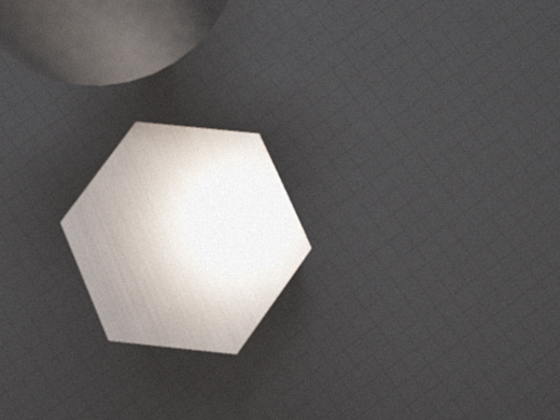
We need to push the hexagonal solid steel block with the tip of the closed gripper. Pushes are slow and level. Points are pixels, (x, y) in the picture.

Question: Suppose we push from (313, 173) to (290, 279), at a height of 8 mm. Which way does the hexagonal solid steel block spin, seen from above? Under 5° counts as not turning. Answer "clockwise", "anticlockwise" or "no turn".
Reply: clockwise
